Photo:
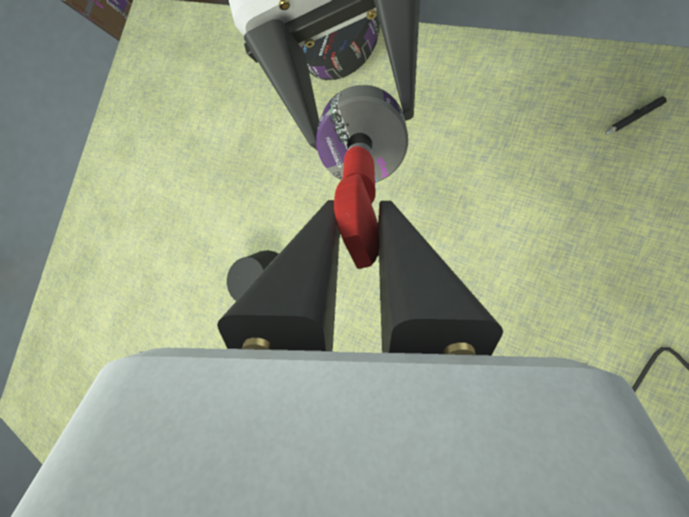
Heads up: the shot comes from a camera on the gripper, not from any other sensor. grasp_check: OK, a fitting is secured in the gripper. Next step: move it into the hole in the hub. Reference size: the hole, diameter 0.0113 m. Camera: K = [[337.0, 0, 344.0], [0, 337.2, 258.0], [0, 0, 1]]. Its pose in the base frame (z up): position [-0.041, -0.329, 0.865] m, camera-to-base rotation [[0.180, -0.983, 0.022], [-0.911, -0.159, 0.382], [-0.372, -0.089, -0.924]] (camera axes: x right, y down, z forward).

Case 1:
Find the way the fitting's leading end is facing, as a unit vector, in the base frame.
[0.69, 0.35, -0.63]
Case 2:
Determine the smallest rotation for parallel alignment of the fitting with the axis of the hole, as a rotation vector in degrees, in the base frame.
[0, 0, 0]
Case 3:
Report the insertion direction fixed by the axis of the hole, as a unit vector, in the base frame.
[0.69, 0.35, -0.63]
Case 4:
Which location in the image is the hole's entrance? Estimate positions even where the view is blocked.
(359, 145)
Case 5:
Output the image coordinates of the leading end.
(359, 154)
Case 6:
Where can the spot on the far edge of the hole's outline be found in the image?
(359, 157)
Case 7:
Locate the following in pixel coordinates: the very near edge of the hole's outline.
(359, 132)
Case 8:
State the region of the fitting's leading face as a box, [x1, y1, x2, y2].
[347, 142, 371, 166]
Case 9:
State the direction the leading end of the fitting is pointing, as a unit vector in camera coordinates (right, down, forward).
[0.04, -0.68, 0.73]
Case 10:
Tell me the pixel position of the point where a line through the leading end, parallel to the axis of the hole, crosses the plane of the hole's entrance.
(359, 145)
